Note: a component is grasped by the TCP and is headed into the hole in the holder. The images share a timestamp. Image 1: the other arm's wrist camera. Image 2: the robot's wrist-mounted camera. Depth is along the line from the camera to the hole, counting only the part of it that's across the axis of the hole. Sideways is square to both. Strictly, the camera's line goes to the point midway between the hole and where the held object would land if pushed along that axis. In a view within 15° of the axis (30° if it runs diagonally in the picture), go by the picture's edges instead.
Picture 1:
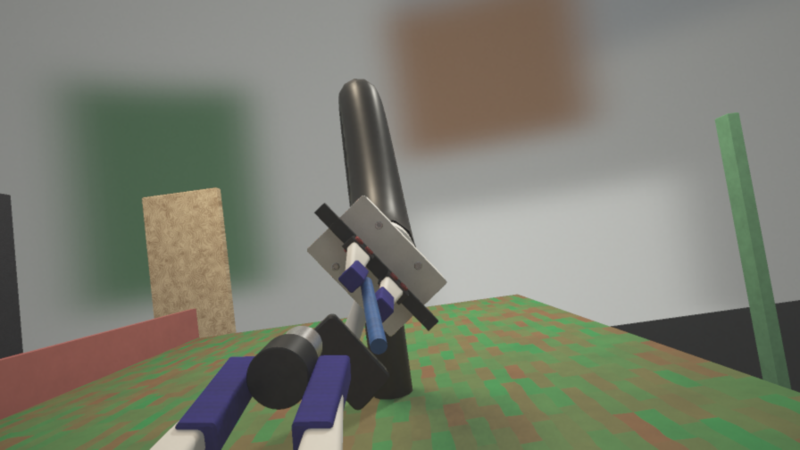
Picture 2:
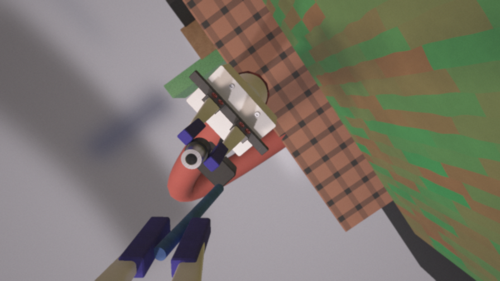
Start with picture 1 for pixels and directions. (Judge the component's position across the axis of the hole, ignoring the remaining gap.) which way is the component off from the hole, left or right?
right
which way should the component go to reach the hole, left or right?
left
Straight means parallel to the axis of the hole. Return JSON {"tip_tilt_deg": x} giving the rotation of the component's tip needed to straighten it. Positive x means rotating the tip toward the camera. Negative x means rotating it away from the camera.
{"tip_tilt_deg": 5}
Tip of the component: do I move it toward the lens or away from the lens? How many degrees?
Toward the lens, 5°
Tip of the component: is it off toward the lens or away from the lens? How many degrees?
Away from the lens, 5°
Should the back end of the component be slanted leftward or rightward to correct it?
It should be slanted rightward.
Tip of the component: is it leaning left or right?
Right.
